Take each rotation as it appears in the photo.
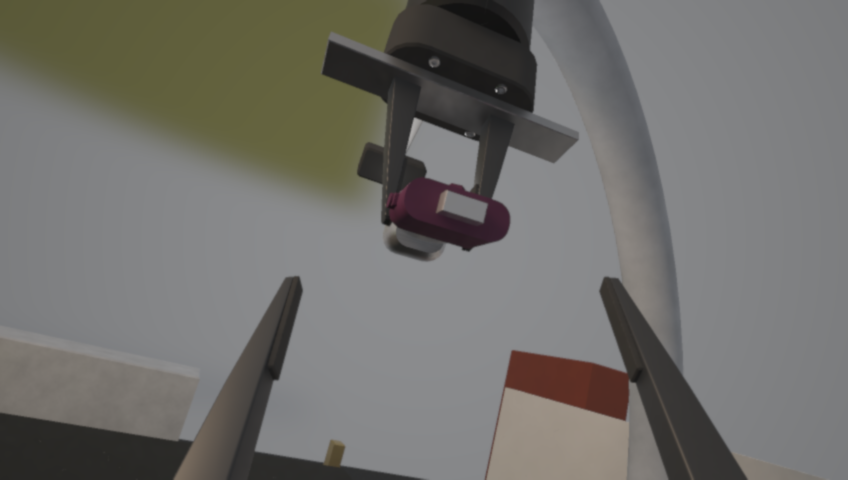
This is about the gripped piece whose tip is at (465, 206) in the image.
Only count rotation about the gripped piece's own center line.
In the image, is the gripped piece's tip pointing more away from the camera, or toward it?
Toward

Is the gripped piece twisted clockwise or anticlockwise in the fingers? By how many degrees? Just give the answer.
1 degree anticlockwise
